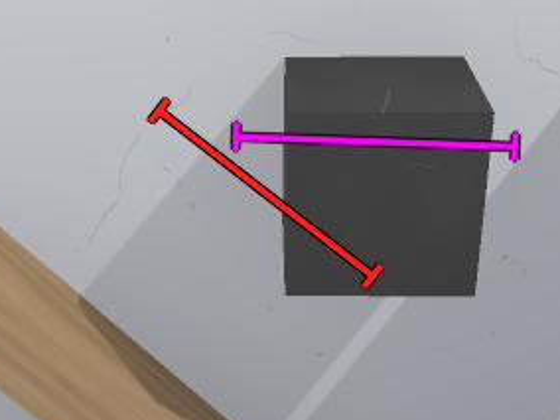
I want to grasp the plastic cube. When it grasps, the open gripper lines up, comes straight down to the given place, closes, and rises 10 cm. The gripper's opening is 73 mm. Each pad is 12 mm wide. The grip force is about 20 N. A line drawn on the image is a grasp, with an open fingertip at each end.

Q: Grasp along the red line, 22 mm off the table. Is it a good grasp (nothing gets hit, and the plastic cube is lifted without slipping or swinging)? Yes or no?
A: No
